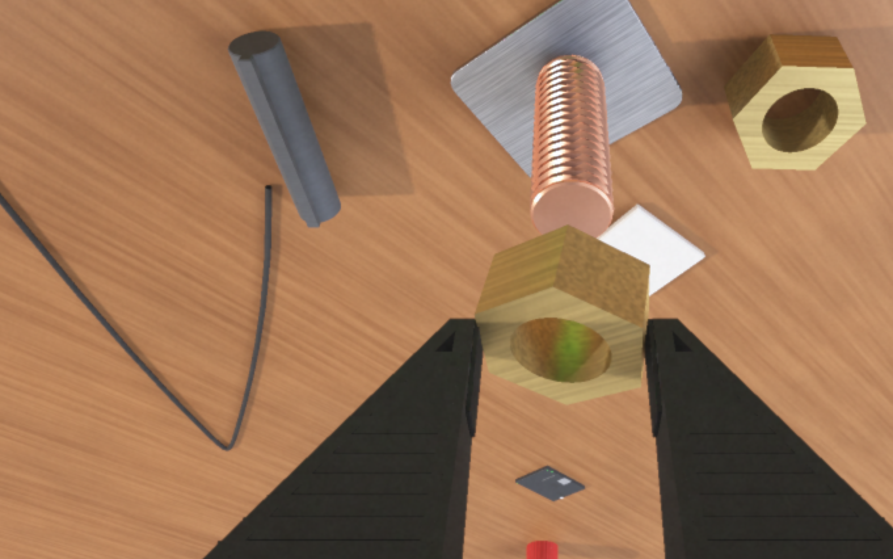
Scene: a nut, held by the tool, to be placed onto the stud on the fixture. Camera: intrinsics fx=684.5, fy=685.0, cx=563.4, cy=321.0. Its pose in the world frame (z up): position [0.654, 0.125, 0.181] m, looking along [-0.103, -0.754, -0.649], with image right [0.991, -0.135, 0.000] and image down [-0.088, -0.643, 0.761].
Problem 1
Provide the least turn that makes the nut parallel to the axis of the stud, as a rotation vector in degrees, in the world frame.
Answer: [1, 9, 0]

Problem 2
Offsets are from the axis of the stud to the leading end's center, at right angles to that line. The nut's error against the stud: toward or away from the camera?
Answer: Away

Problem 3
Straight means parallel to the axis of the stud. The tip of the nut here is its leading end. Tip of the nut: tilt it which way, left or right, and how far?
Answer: 9.5° to the left

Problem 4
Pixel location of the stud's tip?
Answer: [571, 216]

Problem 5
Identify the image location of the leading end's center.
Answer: [573, 289]

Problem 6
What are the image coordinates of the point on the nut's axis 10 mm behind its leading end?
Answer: [566, 325]

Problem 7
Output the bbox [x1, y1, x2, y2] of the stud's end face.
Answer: [532, 184, 610, 244]

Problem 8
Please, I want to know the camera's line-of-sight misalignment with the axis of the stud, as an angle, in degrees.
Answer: 40.8

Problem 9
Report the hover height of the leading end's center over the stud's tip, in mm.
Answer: 22

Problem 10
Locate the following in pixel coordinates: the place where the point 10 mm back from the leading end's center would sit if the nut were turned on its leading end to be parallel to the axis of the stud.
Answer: [574, 325]

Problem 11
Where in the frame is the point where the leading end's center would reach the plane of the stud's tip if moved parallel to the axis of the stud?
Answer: [572, 220]
